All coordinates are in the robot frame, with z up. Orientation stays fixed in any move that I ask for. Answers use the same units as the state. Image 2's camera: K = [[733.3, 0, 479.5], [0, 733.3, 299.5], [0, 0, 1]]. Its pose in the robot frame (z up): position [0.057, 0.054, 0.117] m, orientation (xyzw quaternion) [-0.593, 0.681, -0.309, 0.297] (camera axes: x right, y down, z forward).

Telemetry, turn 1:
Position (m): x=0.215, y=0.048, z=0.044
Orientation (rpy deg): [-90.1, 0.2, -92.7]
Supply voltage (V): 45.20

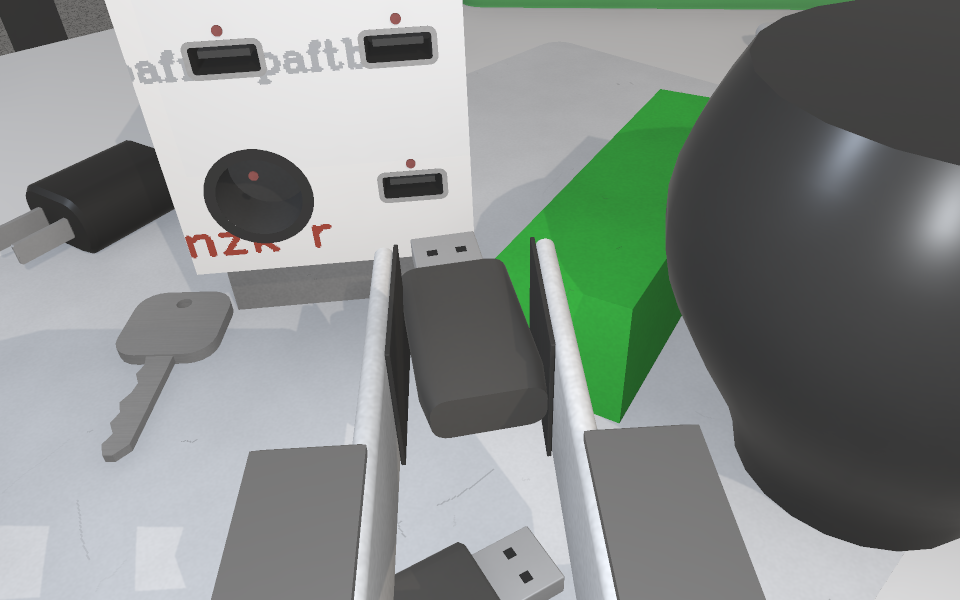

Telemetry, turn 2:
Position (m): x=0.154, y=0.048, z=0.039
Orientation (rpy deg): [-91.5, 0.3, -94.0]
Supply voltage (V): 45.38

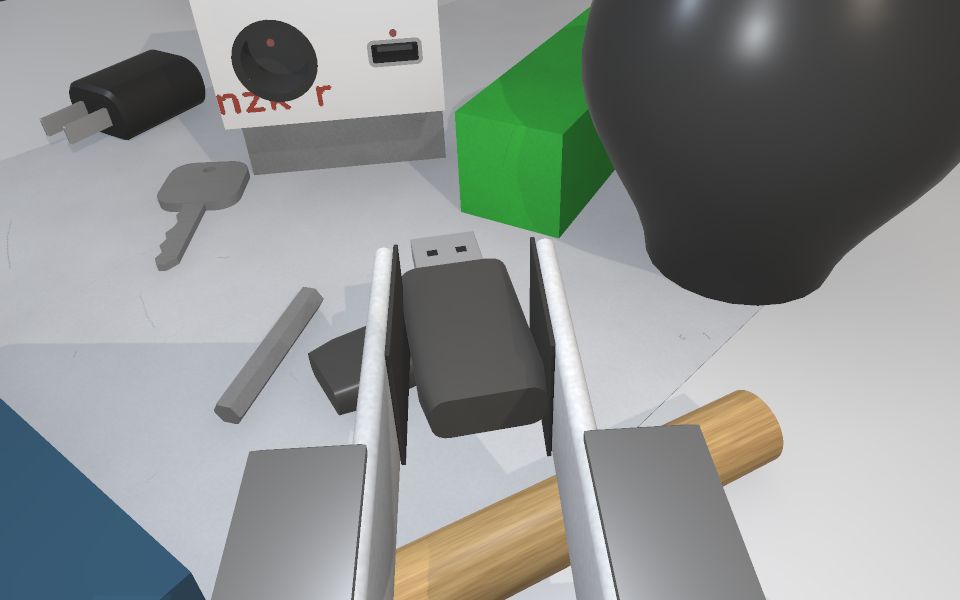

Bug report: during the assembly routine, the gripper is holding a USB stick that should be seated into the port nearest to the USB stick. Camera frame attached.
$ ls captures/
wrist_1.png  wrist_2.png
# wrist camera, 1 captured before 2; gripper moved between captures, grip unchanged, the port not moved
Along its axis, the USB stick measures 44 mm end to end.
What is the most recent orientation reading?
[-91.5, 0.3, -94.0]
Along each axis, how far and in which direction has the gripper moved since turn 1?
x=-0.061, y=0.000, z=-0.005
